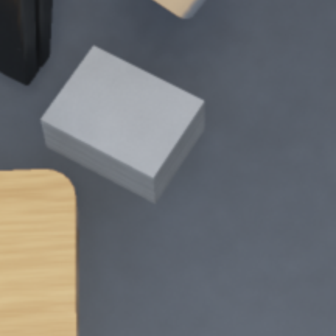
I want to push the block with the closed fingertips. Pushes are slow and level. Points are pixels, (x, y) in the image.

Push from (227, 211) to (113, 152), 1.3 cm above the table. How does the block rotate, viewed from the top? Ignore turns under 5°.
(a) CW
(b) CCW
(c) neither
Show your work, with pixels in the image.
In the image, it goes mostly left.
The center of mass is at (124, 124). Projected to the push's height, it's at (123, 119).
The push's line passes below the center of mass.
Pushing left, below the center of mass, turns it clockwise.
Answer: a
